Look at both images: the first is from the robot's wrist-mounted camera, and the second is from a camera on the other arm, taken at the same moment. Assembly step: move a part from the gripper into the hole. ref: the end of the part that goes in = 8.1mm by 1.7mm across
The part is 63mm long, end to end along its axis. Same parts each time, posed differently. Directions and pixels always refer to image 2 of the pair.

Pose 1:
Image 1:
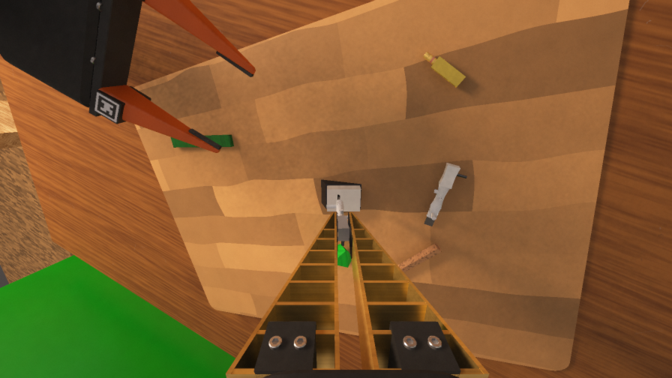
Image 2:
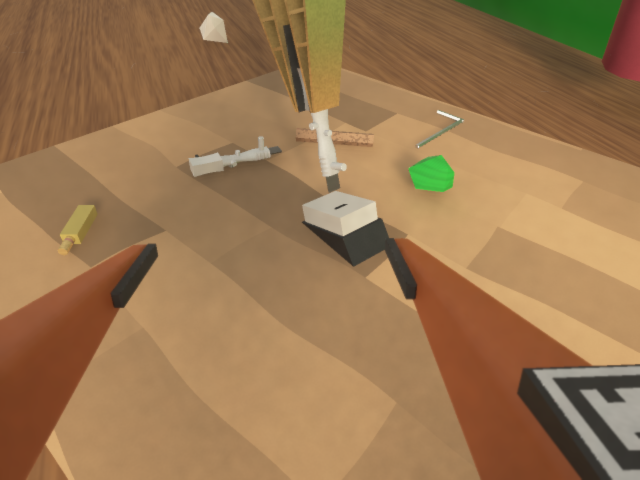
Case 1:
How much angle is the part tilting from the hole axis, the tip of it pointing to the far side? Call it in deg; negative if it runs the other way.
-2

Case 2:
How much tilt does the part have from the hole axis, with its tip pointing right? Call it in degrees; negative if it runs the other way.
1

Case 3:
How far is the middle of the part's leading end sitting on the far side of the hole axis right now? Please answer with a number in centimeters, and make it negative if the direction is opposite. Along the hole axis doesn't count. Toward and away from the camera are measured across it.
-0.17
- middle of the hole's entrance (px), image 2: [340, 206]
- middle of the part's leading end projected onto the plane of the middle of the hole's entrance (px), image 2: [336, 208]

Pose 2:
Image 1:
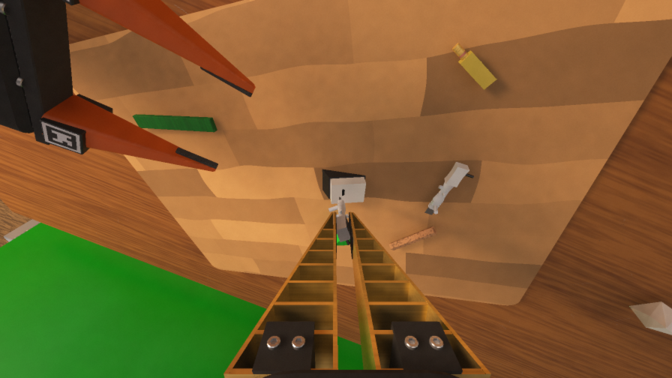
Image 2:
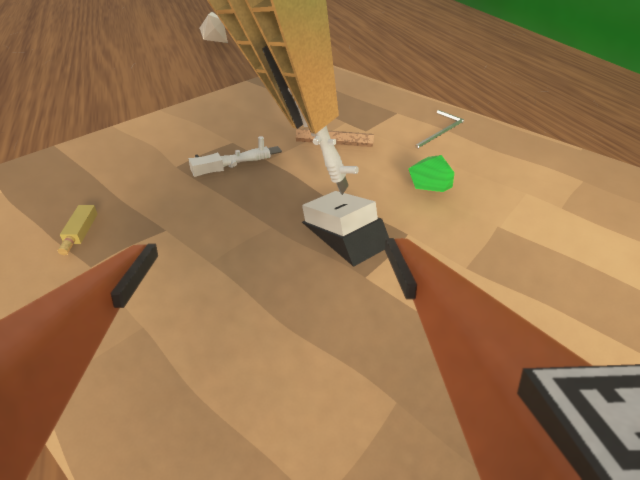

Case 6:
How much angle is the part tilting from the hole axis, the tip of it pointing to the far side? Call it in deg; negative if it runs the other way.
17

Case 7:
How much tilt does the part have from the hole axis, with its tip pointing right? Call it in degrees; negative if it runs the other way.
11

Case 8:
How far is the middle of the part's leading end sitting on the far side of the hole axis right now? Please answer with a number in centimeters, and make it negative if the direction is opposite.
-0.20
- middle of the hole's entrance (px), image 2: [340, 206]
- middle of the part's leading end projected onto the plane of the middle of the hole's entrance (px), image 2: [346, 206]
